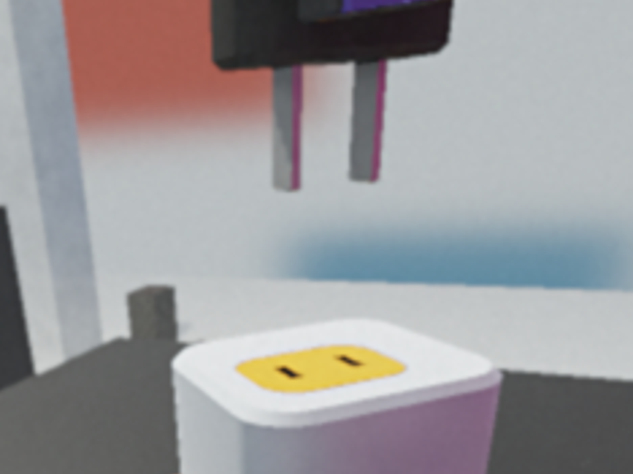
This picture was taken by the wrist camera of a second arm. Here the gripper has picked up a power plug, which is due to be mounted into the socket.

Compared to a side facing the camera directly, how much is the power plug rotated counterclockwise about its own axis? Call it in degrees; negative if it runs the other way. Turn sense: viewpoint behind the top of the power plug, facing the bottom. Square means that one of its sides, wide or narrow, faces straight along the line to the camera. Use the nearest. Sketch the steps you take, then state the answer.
Across its bottom, its midline runs from x=281, y=191 to x=367, y=182
Square to the camera, that would run from x=276, y=189 to x=375, y=184
So it's rolled about 29° counterclockwise
Answer: 29

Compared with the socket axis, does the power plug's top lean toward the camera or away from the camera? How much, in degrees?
1° toward

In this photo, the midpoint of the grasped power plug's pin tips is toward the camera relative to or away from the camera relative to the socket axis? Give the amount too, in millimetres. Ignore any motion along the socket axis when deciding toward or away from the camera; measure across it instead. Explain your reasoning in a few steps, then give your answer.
Bottom at x=325, y=186, socket at x=318, y=366
Gap along the axis ≈ 31.1 mm
Pushed straight in, it lands at x=318, y=391
Its miss has a component of 24.5 px toward the camera
Scale that way ≈ 1.83 px/mm
Offset = 24.5 / 1.83 = 13.4 mm
Answer: 13.4 mm toward

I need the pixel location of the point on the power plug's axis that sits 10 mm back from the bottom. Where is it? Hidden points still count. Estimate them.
x=327, y=107

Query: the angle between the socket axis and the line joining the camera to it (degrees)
72

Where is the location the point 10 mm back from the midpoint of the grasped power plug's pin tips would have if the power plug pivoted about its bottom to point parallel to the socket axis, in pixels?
x=327, y=107
